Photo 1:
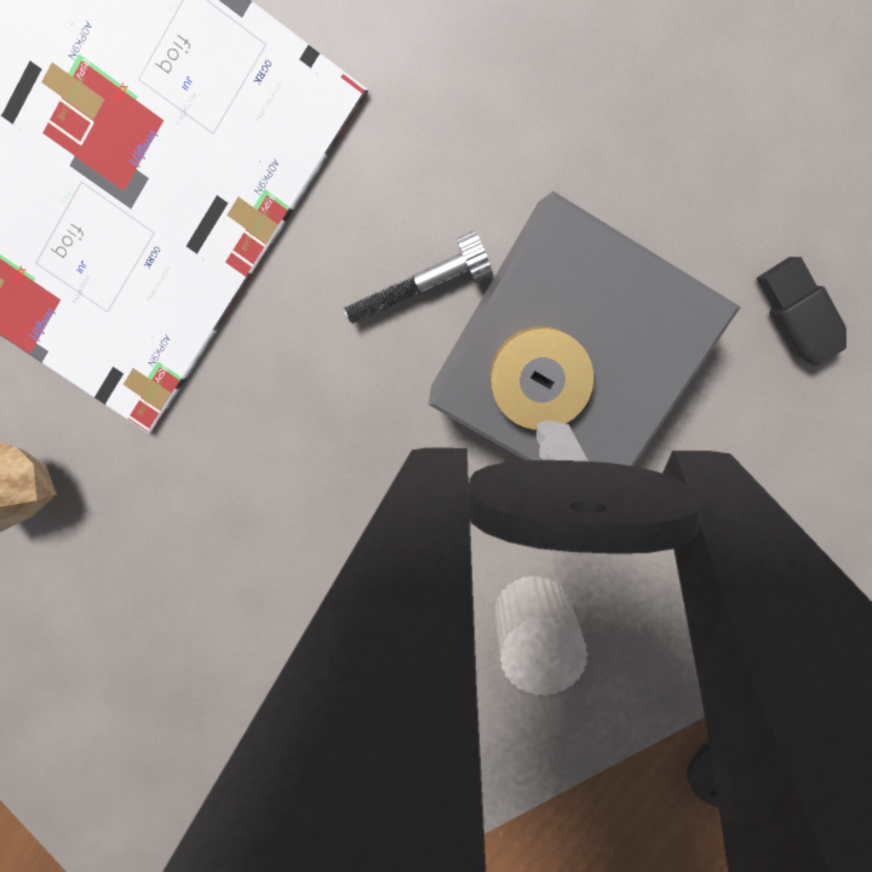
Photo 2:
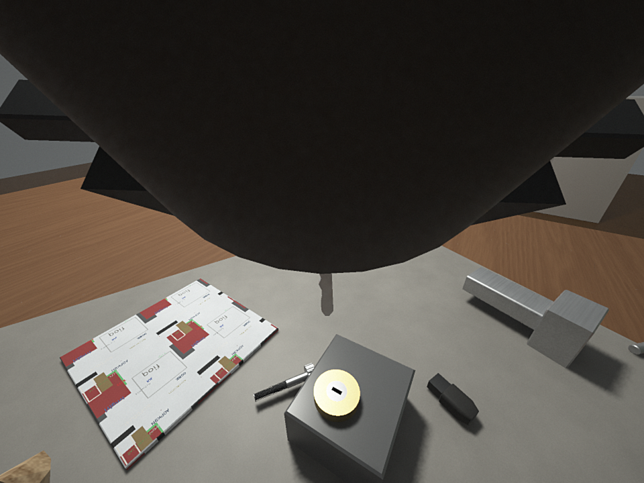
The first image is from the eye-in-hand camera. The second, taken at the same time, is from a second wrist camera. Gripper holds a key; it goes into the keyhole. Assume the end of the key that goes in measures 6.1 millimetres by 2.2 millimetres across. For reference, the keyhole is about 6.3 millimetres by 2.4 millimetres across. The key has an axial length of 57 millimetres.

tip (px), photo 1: (549, 427)
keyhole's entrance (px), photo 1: (542, 380)
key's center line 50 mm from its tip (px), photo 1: (585, 515)
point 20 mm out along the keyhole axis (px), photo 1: (552, 393)
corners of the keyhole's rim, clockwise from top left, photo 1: (534, 370), (554, 382), (550, 389), (529, 378)
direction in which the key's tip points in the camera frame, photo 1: [0.08, -0.21, 0.98]
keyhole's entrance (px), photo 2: (336, 390)
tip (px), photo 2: (327, 314)
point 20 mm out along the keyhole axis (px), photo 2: (337, 369)
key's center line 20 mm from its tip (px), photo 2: (325, 280)
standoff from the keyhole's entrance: 60.9 mm
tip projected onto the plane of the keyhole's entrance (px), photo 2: (325, 388)
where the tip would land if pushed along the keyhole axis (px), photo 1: (518, 375)

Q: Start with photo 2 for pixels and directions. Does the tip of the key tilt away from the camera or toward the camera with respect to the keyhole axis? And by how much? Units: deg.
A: toward, 1°

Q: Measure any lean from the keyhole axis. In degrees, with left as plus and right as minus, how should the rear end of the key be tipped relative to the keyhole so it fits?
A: -3°

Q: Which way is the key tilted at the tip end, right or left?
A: Right

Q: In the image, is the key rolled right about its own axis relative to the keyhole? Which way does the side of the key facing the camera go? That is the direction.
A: yes

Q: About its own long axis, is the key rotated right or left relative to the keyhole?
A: right

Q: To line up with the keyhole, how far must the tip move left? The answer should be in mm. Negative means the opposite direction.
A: -6.4

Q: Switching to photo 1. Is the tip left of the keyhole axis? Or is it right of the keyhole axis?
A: left

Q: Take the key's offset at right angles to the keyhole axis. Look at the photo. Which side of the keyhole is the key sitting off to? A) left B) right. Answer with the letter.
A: A
